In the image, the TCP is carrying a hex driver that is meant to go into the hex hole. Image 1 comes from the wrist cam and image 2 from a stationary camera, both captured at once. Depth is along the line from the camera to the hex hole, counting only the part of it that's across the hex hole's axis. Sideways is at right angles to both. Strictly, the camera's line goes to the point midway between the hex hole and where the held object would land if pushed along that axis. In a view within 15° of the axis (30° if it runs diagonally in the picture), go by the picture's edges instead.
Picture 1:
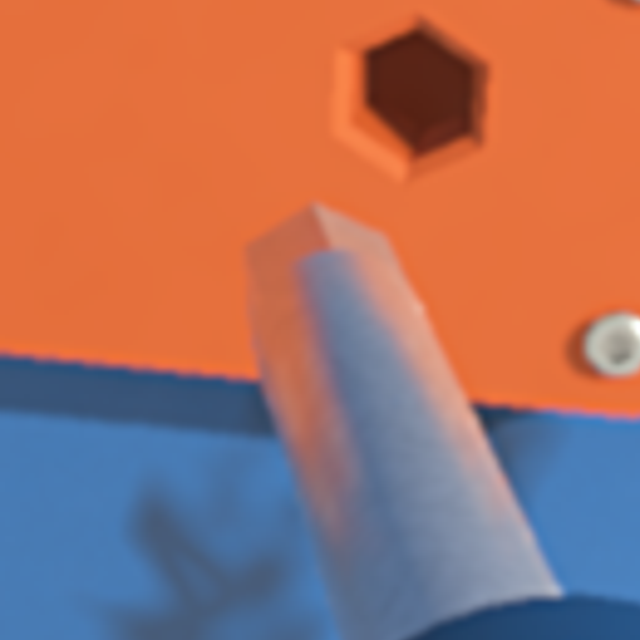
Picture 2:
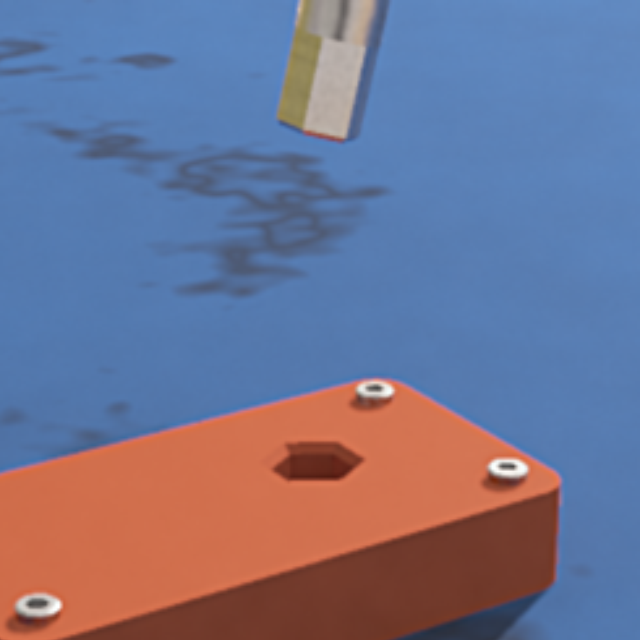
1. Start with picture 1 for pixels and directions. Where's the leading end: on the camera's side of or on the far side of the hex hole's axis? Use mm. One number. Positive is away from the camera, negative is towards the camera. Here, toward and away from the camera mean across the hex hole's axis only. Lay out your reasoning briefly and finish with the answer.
Picture 1: leading end at (315, 276), hex hole at (410, 98)
Picture 2: leading end at (316, 132), hex hole at (312, 460)
Let g be the gap along the axis, d the offset away from picture 1's camera, and s the offset to the right in picture 1
s ≈ 0.8 mm
In picture 1 it looks 11.4 mm out along the axis: 0.26 g + 0.97 d - 0.01 s = 11.4
In picture 2 it looks 34.2 mm out along the axis: 0.91 g - 0.41 d + 0.04 s = 34.2
Solving: g = 38.2 mm, d = 1.5 mm
Answer: 1.5
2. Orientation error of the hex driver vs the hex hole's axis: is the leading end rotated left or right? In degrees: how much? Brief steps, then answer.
Leading end at (315, 276)
30 mm back along its center line: (387, 461)
If it were straight, that would be at (207, 453)
The difference has a component of 157.4 px right
At about 21.42 px/mm, that's 157.4 / 21.42 = 7.3 mm
Its tail end leans asin(7.3 / 30) = 14° that way, so its leading end points left
Answer: left, 14 degrees
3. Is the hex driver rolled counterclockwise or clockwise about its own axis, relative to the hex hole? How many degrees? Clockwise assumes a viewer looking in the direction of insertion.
counterclockwise, 6 degrees
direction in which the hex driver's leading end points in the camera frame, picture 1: [-0.27, -0.28, 0.92]
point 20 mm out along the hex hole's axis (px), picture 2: (310, 293)
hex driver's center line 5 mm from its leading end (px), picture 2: (327, 84)
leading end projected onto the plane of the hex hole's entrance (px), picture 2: (321, 466)
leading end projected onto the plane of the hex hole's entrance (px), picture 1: (408, 123)
